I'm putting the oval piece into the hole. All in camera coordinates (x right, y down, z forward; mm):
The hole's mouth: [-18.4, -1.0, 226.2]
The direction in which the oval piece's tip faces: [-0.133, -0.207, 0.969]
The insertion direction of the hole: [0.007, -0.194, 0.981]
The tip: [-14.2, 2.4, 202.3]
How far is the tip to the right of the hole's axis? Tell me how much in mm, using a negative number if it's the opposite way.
4.3

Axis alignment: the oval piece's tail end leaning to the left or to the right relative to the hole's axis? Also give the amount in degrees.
right, 8.1°

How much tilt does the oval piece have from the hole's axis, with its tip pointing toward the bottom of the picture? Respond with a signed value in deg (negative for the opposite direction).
-0.9

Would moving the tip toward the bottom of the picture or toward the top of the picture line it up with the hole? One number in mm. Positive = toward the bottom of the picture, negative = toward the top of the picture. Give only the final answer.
1.3
